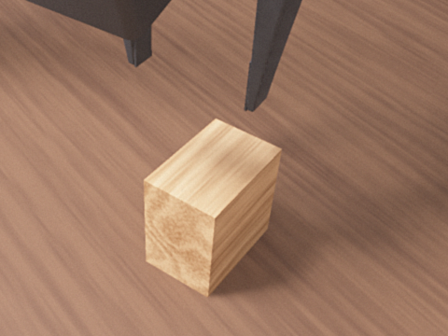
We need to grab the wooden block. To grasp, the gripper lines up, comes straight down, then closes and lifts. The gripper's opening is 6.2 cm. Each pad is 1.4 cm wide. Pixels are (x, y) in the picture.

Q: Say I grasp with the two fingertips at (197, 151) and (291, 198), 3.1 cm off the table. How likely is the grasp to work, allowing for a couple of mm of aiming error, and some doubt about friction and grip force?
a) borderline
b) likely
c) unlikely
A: b
